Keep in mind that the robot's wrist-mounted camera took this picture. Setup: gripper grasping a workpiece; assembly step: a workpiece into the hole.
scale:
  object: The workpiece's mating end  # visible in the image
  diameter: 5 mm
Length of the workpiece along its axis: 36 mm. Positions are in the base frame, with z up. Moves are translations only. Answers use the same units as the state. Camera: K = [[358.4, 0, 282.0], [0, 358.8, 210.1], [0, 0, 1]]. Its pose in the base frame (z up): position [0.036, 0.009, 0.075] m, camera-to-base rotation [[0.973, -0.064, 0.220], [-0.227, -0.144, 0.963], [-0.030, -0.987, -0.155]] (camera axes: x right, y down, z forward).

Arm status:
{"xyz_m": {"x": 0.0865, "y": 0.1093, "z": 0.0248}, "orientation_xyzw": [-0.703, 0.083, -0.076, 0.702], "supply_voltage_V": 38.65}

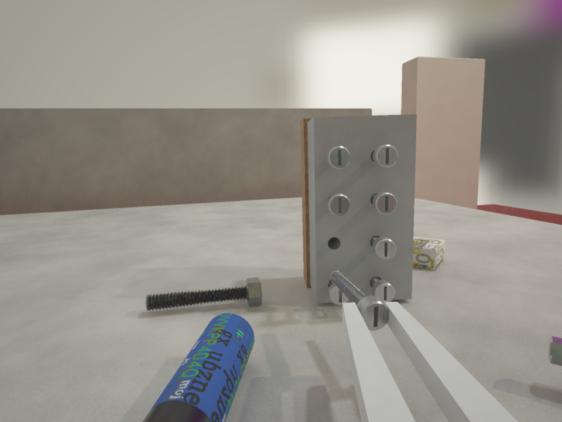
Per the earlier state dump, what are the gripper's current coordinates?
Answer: {"x": 0.0865, "y": 0.1093, "z": 0.0248}
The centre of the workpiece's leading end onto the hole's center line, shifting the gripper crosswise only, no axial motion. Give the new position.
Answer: {"x": 0.0913, "y": 0.1084, "z": 0.0306}
